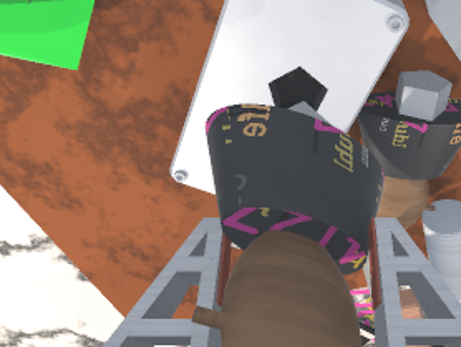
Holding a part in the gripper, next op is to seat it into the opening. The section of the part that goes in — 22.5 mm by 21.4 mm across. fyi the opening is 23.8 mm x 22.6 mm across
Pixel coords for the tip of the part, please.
[298, 132]
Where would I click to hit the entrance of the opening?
[297, 95]
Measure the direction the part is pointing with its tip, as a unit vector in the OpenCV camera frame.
[0.00, -0.57, 0.82]
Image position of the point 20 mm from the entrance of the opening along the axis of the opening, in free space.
[294, 121]
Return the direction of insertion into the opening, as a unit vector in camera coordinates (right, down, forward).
[0.04, -0.56, 0.83]
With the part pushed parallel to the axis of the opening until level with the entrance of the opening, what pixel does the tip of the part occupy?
[304, 76]
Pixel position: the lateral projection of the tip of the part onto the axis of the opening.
[290, 152]
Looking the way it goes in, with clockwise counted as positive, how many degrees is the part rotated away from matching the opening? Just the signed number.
+3
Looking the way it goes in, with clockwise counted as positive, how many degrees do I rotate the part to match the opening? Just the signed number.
-3
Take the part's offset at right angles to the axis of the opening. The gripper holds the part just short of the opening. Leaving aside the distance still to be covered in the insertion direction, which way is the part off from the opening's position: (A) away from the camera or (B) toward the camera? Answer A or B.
B
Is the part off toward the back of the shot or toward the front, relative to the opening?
Toward the front
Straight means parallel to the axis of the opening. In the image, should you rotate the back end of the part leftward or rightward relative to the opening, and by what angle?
Leftward, 3°
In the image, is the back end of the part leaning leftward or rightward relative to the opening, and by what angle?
Rightward, 3°
